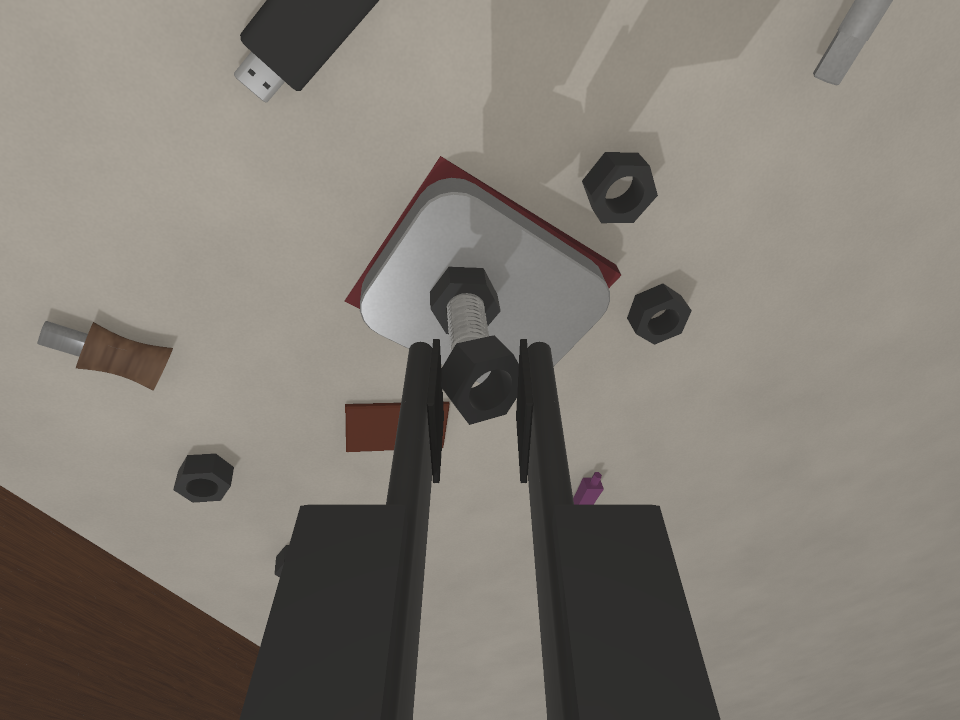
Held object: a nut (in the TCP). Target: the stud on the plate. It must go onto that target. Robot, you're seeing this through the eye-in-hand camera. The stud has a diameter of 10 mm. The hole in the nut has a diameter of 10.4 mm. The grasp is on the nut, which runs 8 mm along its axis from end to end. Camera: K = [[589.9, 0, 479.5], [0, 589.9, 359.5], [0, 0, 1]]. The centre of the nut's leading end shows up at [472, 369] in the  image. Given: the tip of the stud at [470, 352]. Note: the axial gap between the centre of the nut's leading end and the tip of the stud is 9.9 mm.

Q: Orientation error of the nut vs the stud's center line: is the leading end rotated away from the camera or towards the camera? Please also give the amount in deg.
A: Away, 1.4°
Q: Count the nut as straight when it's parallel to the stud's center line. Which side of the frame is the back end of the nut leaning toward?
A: Right
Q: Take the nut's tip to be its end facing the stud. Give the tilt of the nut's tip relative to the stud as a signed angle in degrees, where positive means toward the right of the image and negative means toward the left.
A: -23.0°
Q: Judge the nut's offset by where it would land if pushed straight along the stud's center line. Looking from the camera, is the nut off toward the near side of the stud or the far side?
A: Near side
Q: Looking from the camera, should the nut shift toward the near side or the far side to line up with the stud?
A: Far side
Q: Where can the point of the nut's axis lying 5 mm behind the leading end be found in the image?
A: [483, 381]
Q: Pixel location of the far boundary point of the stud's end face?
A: [472, 367]
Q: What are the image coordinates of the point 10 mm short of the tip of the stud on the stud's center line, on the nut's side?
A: [474, 379]
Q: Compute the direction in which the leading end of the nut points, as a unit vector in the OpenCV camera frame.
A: [-0.47, -0.52, 0.72]
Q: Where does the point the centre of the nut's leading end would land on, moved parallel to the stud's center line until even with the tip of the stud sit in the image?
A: [469, 342]
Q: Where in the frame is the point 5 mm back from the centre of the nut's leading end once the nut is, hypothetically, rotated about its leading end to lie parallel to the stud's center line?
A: [474, 384]
